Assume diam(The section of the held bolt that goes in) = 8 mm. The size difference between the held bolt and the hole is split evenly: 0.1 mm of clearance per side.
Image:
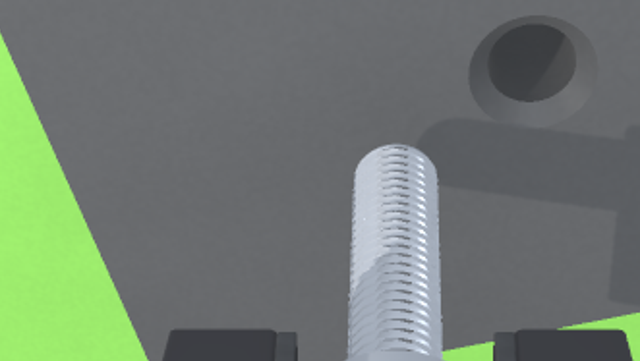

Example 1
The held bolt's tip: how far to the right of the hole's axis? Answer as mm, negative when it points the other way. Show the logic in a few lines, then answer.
Tip at (395, 178), hole at (532, 73)
Gap along the axis ≈ 5.8 mm
Pushed straight in, it lands at (395, 144)
Its miss has a component of 140.6 px to the left
Scale that way ≈ 10.71 px/mm
Offset = 140.6 / 10.71 = 13.1 mm
So: -13.1
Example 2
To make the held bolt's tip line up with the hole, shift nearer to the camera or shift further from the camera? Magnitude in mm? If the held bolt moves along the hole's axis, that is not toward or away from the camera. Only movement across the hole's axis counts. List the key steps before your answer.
Tip at (395, 178), hole at (532, 73)
Gap along the axis ≈ 5.8 mm
Pushed straight in, it lands at (395, 144)
Its miss has a component of 60.7 px further from the camera
Scale that way ≈ 9.21 px/mm
Offset = 60.7 / 9.21 = 6.6 mm
So: nearer, 6.6 mm
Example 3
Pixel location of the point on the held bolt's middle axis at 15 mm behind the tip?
(395, 273)
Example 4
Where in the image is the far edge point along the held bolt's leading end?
(398, 212)
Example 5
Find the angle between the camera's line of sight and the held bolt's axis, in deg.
33°
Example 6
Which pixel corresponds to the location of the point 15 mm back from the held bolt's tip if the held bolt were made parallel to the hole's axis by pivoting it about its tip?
(394, 273)
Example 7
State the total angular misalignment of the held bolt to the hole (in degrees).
0°
